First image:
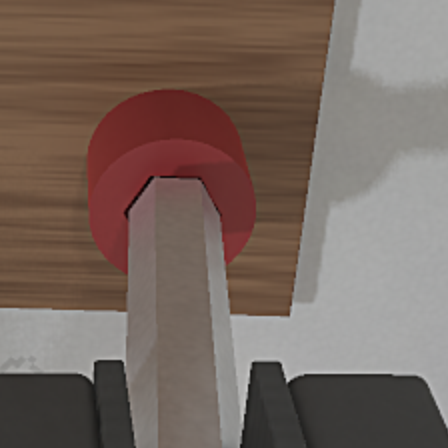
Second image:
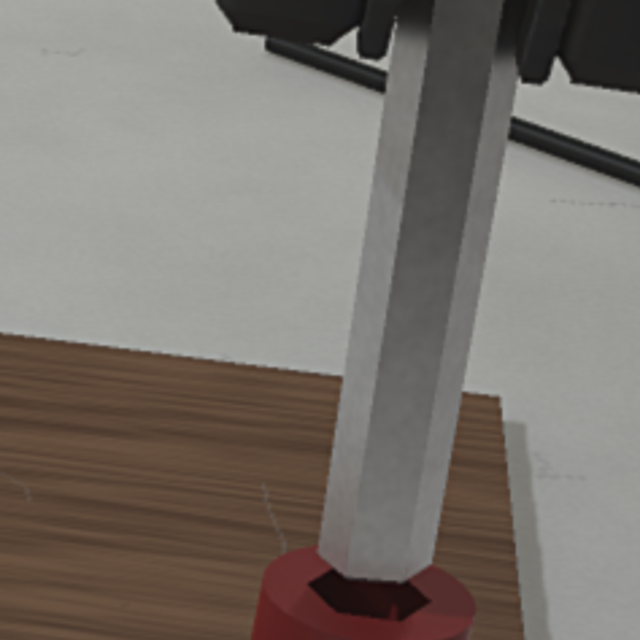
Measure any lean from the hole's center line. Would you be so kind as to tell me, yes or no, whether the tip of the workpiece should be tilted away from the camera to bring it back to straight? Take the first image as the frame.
No

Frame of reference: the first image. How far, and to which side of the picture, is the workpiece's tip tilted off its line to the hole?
2.8° to the right

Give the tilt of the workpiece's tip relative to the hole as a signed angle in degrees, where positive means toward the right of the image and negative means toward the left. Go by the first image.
+2.8°

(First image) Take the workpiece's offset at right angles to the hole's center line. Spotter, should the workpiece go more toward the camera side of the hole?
No
